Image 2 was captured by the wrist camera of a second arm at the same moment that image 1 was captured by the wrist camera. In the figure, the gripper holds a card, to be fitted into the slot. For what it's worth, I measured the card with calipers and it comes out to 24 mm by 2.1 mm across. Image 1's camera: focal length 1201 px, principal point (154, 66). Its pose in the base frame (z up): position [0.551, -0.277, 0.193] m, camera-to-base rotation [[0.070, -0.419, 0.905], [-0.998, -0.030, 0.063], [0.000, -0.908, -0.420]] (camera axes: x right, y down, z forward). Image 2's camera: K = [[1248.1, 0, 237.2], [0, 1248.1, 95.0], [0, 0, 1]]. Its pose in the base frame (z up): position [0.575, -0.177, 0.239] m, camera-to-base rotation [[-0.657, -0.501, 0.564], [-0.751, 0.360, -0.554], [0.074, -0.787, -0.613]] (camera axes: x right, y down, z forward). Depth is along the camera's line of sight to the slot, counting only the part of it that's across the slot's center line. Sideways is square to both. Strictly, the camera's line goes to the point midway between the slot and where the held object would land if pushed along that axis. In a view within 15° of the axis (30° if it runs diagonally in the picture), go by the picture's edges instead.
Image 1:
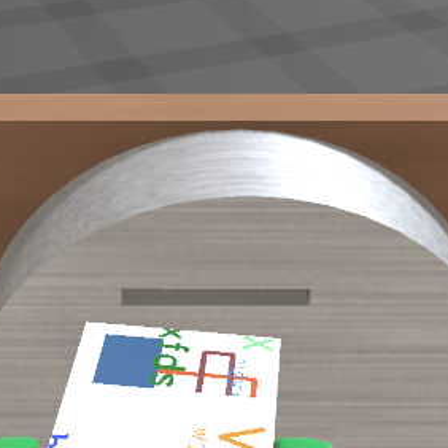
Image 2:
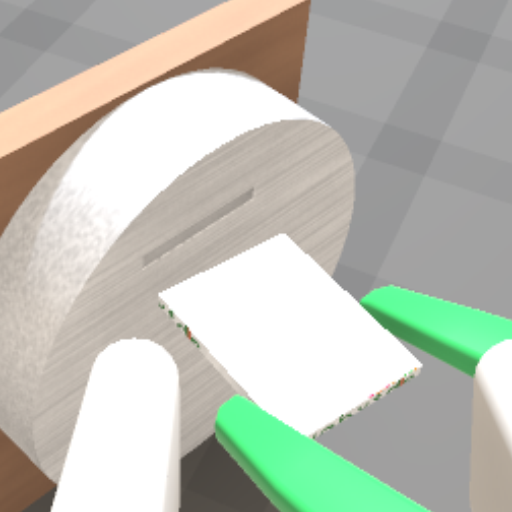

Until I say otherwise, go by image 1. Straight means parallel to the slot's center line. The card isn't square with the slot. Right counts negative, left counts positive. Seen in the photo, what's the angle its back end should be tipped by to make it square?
-8°
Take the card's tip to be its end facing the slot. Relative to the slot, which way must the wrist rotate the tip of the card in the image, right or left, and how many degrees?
Left, 8 degrees
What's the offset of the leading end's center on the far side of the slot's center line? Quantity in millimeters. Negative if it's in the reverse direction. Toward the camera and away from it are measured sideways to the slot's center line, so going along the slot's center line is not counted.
-1.4
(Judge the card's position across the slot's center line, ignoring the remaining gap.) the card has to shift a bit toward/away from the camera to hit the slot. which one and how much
away, 1.4 mm
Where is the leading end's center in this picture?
(182, 336)
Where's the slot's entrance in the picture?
(215, 298)
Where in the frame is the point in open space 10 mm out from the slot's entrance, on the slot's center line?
(219, 346)
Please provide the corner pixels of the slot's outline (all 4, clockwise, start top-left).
(122, 290), (310, 290), (309, 306), (122, 306)
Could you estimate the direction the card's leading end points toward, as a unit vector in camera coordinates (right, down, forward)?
[0.14, -0.42, 0.90]
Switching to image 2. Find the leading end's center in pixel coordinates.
(221, 266)
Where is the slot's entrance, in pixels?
(201, 226)
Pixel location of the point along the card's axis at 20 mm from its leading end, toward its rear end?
(304, 351)
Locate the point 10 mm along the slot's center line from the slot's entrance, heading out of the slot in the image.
(245, 260)
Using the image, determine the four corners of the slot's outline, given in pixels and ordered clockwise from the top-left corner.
(144, 256), (254, 187), (253, 198), (143, 268)
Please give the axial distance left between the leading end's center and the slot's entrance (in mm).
9.3
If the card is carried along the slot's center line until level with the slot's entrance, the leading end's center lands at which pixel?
(180, 234)
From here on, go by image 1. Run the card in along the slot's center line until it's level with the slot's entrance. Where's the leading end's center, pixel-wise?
(181, 291)
